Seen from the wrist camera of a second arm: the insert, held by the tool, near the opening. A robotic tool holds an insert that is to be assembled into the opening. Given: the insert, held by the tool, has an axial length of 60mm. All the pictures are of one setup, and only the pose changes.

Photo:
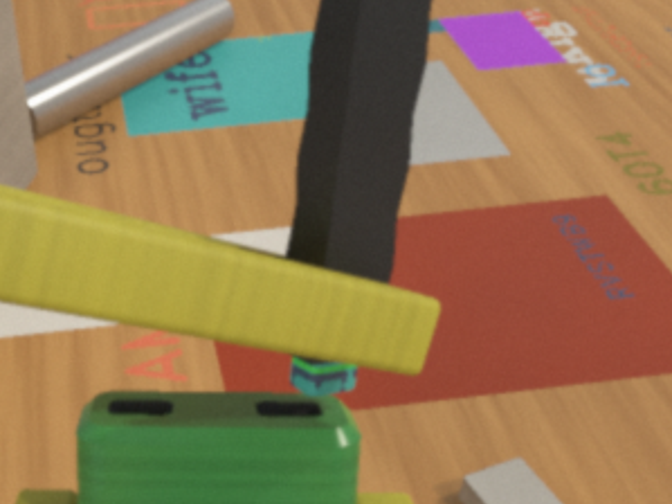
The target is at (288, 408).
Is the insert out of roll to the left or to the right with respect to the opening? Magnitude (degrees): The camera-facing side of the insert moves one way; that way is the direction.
Right, 32°
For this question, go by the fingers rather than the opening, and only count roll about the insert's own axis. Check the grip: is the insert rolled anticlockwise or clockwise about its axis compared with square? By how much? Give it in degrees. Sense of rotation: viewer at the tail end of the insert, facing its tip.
Anticlockwise, 1°
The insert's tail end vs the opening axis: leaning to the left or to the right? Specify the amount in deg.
Right, 4°

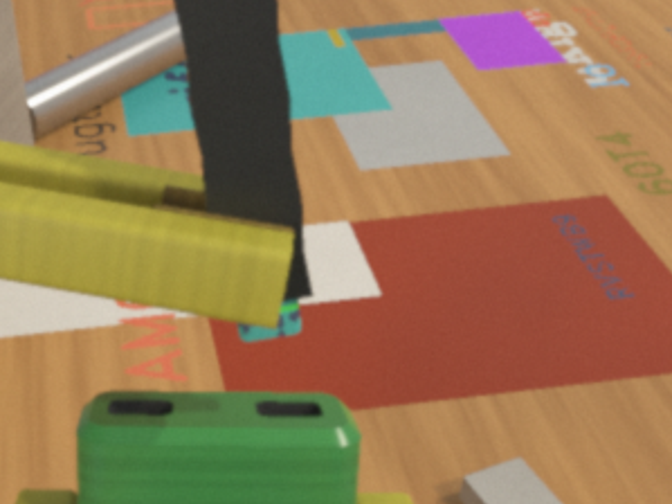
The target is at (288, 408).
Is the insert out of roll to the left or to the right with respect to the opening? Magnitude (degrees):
Right, 1°
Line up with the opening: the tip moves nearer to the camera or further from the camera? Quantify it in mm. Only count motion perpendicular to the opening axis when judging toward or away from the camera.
Further, 1 mm
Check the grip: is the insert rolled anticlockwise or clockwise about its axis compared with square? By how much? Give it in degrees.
Anticlockwise, 9°
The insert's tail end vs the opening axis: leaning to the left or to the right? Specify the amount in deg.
Left, 9°

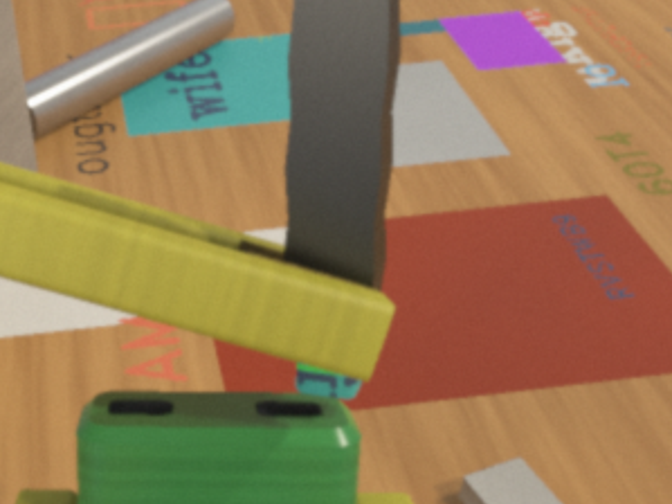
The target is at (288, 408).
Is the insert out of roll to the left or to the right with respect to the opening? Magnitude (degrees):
Left, 22°
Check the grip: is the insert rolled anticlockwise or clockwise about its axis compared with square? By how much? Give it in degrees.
Clockwise, 22°
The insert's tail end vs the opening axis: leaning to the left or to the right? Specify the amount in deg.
Left, 1°

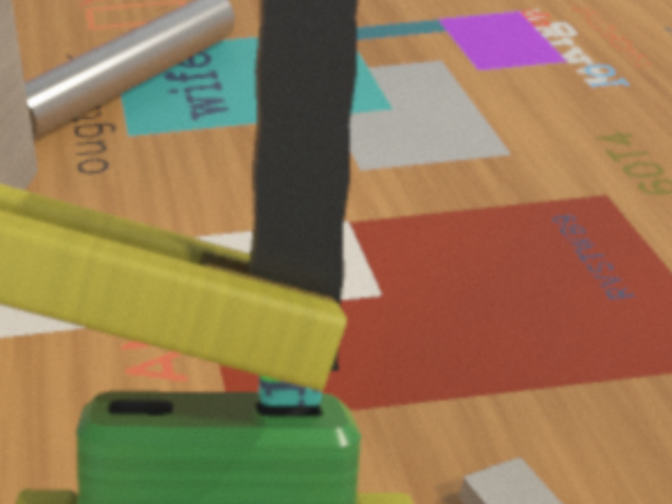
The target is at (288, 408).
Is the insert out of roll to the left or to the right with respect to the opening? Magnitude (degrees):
0°
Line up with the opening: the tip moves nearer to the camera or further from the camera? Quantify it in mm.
0 mm
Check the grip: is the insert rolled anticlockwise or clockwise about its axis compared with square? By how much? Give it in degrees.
0°
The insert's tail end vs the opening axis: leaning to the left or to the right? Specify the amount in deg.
0°

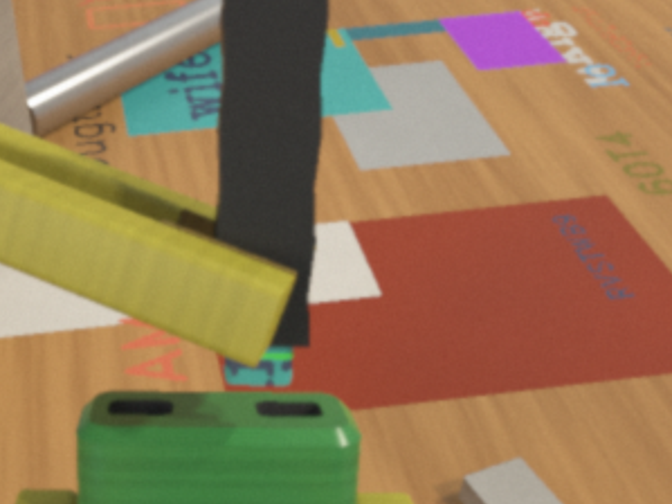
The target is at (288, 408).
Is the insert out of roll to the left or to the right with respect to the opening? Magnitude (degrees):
Right, 1°
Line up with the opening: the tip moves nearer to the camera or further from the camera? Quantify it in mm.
Further, 10 mm
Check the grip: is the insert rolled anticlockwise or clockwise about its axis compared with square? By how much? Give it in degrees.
Anticlockwise, 15°
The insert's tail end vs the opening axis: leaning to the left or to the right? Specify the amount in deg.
0°

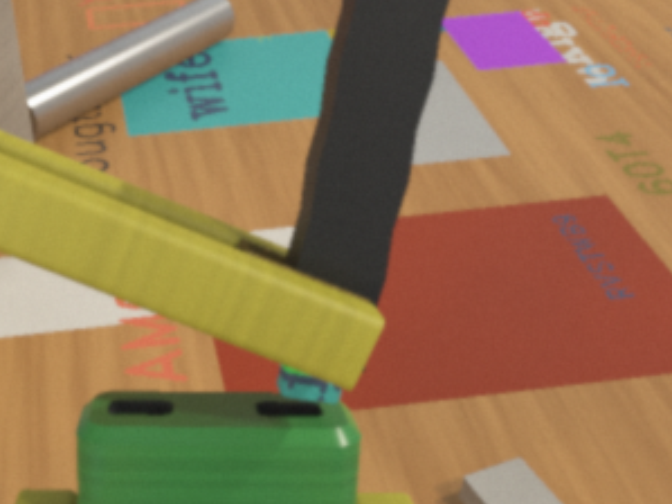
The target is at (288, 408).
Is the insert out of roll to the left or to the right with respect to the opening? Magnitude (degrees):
Right, 4°
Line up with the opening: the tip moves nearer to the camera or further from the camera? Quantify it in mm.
0 mm
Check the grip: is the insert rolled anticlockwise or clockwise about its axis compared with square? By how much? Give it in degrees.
Anticlockwise, 4°
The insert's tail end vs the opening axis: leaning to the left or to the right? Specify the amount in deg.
Right, 9°

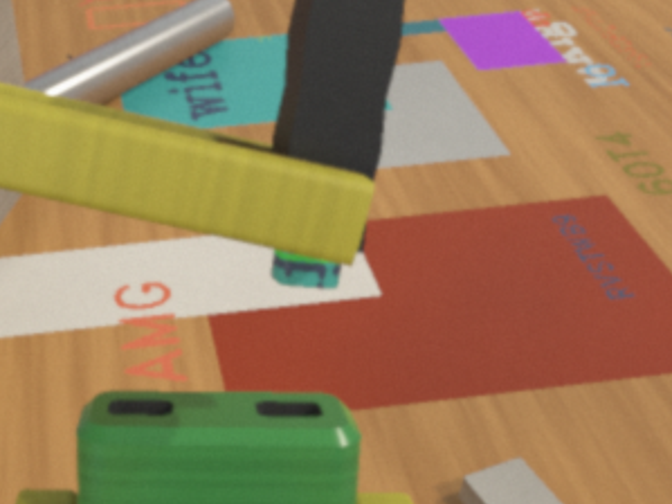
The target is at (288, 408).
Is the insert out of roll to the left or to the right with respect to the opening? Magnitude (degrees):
Right, 10°
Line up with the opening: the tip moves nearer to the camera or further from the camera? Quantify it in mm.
Further, 1 mm
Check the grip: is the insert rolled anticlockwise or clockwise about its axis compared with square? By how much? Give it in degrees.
Anticlockwise, 10°
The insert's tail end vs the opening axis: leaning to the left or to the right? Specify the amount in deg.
Right, 6°
